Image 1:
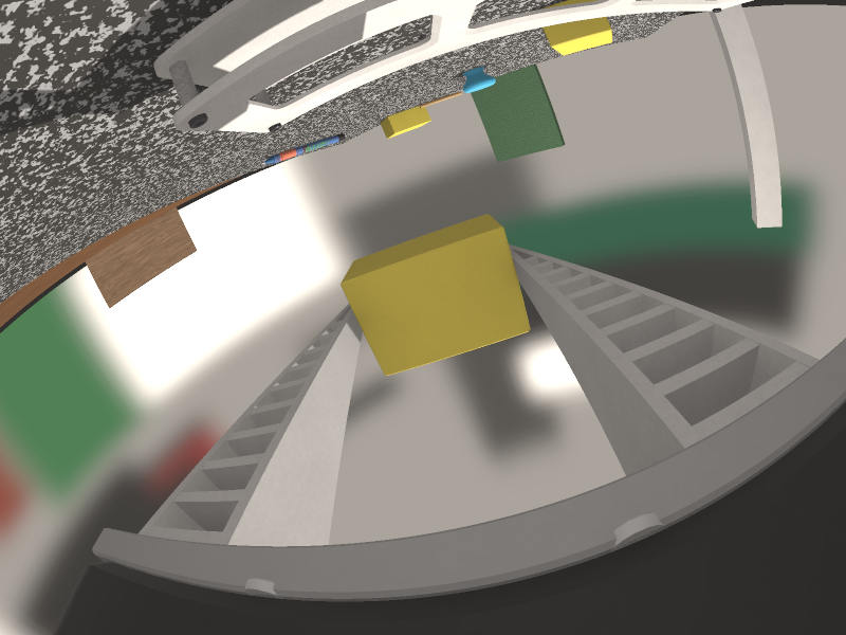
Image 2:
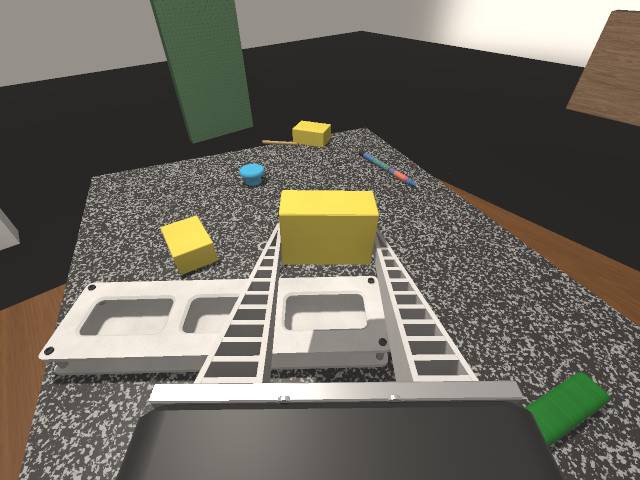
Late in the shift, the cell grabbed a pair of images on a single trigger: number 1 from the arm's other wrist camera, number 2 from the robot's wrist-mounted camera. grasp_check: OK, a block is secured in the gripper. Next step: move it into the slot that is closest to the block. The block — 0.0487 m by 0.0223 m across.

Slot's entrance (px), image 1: (344, 67)
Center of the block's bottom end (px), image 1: (419, 244)
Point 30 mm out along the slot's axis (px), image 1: (383, 154)
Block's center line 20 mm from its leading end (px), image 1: (440, 302)
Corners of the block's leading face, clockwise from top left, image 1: (353, 260), (487, 213), (501, 226), (341, 282)
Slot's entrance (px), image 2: (325, 309)
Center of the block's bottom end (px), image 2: (325, 251)
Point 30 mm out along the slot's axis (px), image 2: (325, 280)
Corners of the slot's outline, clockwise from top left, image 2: (286, 294), (362, 292), (368, 326), (283, 329)
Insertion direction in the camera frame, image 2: [0.01, 0.76, 0.65]
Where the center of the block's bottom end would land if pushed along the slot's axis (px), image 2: (325, 314)
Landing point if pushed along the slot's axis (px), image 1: (340, 65)
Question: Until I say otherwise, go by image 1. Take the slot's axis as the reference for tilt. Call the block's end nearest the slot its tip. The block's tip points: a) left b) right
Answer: b
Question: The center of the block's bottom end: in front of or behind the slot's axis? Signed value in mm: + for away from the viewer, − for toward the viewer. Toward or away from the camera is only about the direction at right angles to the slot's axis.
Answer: -3.7
